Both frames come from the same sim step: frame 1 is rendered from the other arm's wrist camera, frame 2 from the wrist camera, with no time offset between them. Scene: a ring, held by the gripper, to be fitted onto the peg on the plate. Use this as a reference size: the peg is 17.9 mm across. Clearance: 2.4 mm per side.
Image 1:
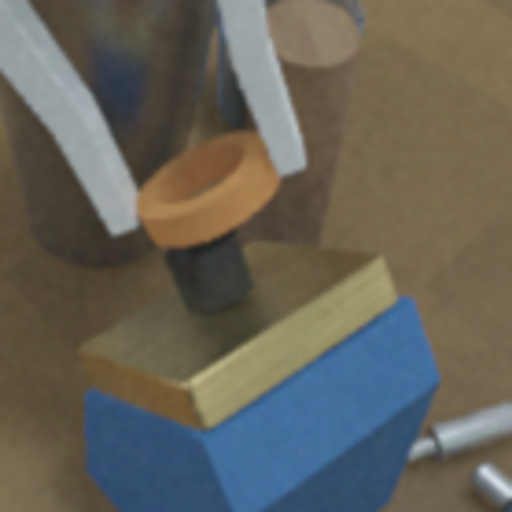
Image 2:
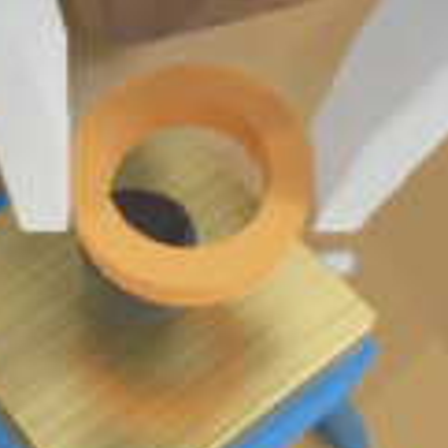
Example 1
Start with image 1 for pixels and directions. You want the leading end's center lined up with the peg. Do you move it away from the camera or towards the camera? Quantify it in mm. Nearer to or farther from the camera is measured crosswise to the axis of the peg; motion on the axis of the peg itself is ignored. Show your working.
Image 1: leading end at (216, 202), peg at (195, 236)
Image 2: leading end at (187, 195), peg at (138, 229)
Let g be the gap along the axis, d the offset away from image 1's camera, and s the offset to the right in image 1
s ≈ 7.3 mm
In image 1 it looks 5.3 mm out along the axis: 0.96 g + 0.27 d = 5.3
In image 2 it looks 5.6 mm out along the axis: 0.53 g + 0.81 d + 0.25 s = 5.6
Solving: g = 5.2 mm, d = 1.3 mm
Answer: towards, 1.3 mm
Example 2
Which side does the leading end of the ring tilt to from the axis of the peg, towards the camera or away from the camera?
away
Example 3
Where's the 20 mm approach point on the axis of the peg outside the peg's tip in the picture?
(163, 157)
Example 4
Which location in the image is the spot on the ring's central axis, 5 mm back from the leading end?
(206, 185)
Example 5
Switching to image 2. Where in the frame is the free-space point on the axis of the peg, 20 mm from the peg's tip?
(146, 148)
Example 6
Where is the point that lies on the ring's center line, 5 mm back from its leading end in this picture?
(187, 180)
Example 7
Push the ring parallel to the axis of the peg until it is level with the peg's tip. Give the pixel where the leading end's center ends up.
(184, 214)
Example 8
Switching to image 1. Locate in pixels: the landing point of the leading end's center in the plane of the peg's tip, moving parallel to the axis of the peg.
(224, 222)
